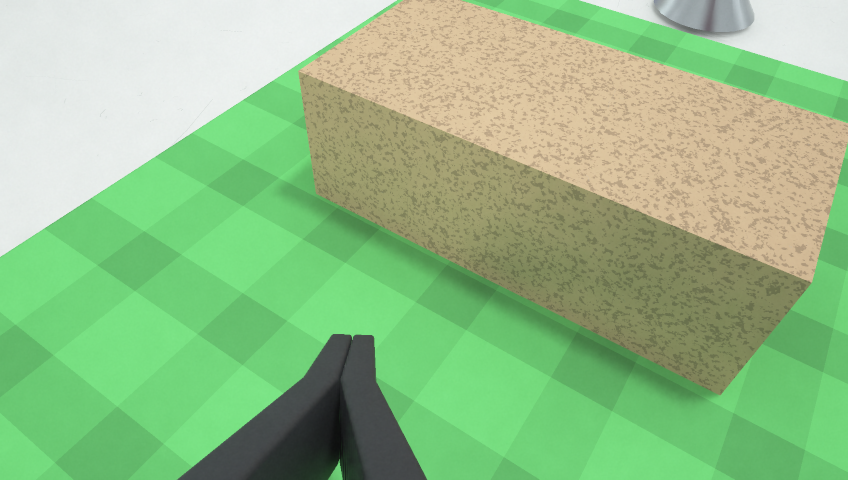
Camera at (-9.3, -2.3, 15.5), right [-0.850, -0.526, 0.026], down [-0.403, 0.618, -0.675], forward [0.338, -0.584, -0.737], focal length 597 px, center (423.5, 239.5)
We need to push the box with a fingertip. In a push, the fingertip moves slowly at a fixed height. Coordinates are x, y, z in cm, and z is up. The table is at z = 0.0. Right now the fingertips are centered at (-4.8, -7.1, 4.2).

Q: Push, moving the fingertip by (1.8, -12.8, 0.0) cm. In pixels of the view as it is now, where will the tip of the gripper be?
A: (529, 73)

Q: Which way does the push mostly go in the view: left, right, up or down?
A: up

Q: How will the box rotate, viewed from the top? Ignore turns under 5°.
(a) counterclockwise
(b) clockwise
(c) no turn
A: b
